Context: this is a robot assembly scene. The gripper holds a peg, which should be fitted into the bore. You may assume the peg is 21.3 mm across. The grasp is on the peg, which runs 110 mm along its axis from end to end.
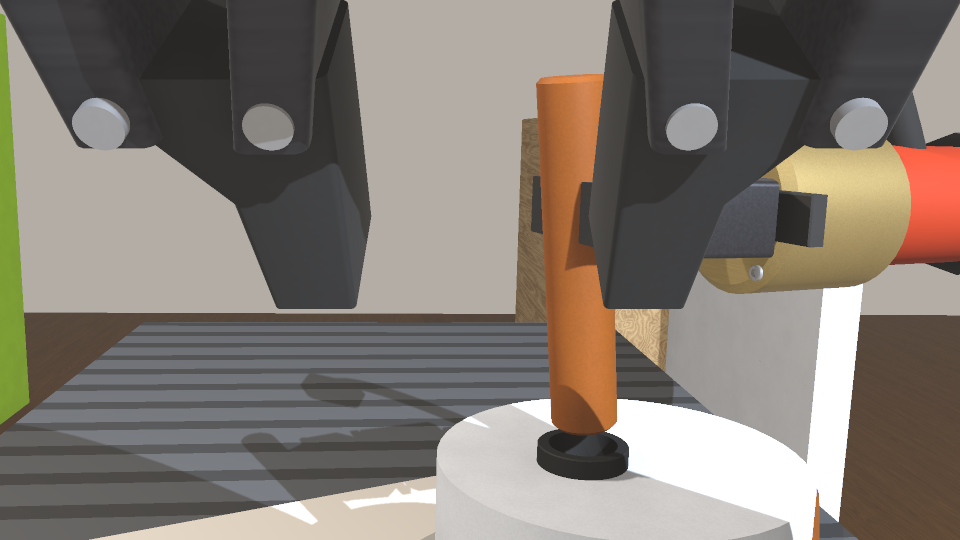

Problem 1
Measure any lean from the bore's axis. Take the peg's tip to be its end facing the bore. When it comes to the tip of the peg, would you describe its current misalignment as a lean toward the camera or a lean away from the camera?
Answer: Away

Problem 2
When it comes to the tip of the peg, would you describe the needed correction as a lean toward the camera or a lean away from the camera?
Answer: Toward

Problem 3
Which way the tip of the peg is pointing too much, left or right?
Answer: It points too much to the right.

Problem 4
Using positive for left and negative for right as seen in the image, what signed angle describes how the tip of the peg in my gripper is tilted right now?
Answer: -4°

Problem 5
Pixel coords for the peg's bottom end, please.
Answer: [584, 422]

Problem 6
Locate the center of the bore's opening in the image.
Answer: [583, 443]

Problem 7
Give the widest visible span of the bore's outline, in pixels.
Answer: 69 px

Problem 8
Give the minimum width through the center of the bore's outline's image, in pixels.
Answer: 25 px

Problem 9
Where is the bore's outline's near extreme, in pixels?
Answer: [582, 456]

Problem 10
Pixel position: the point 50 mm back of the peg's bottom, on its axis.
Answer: [579, 275]

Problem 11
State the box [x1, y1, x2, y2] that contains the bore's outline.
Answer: [548, 431, 617, 456]

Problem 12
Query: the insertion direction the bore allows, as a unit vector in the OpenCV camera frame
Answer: [-0.03, 0.99, 0.16]

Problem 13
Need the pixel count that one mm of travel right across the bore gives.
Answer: 3.1

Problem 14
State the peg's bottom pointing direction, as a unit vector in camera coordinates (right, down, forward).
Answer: [0.06, 0.96, 0.26]

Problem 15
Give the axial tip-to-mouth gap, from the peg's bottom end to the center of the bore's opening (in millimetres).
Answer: 7.0 mm

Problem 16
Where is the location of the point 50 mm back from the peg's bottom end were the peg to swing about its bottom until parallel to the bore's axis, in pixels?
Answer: [591, 271]

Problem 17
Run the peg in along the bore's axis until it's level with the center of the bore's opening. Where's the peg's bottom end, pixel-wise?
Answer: [583, 443]
